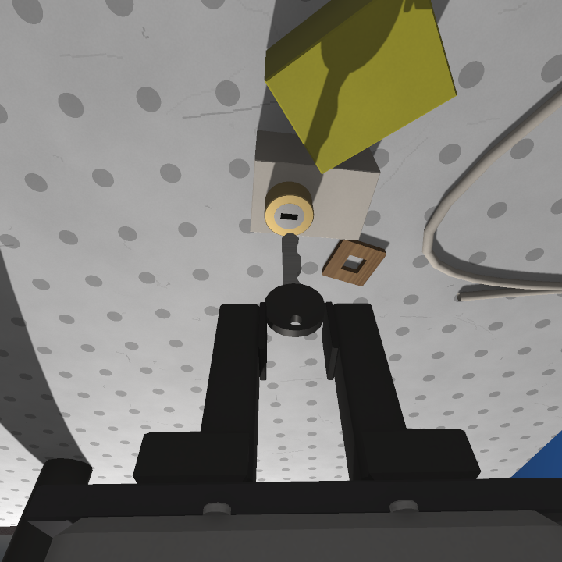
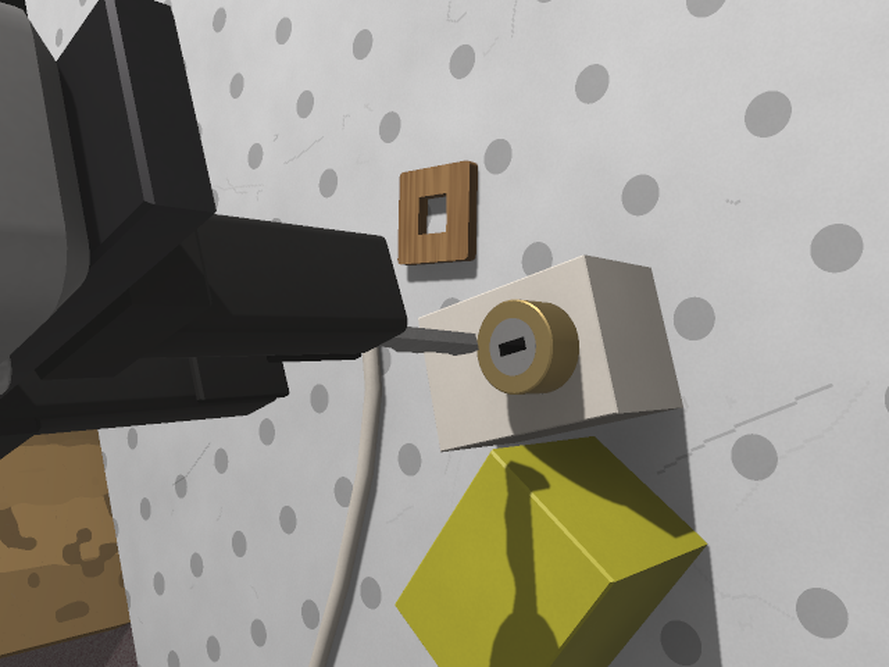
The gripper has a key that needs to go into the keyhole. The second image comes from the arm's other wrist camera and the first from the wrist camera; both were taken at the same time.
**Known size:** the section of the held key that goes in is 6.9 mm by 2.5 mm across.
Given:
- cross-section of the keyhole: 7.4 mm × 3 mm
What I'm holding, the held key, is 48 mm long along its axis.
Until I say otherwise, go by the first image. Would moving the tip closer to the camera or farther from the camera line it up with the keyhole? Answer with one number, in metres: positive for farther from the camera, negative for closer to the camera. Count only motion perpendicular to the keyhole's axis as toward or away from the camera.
0.0000

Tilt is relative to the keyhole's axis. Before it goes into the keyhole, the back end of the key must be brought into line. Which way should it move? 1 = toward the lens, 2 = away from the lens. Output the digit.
1

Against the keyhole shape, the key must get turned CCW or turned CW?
CW

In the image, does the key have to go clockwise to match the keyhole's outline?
Yes.
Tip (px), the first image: (290, 235)
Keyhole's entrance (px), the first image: (289, 216)
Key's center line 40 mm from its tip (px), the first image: (294, 313)
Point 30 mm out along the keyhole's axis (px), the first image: (291, 262)
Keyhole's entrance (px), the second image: (512, 346)
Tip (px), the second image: (474, 345)
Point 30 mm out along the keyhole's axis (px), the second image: (419, 344)
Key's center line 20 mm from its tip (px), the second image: (406, 339)
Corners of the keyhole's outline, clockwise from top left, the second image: (498, 344), (524, 336), (526, 349), (500, 357)
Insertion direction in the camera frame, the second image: [0.67, 0.03, 0.74]
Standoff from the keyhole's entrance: 0.0134 m
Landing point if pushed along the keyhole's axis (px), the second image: (512, 346)
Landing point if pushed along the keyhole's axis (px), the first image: (289, 216)
